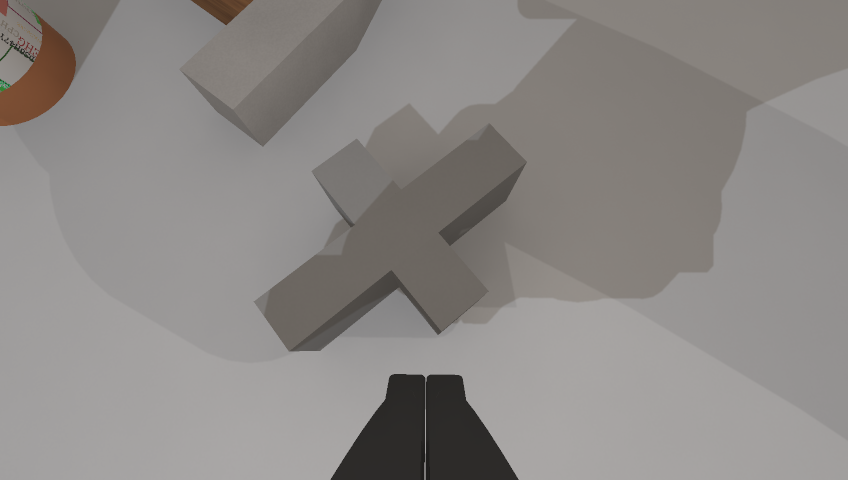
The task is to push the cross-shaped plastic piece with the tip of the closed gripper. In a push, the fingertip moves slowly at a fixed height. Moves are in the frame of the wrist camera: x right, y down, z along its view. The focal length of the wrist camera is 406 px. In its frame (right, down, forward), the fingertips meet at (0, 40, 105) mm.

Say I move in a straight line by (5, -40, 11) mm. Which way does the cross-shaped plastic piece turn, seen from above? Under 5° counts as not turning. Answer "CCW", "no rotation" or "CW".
CCW
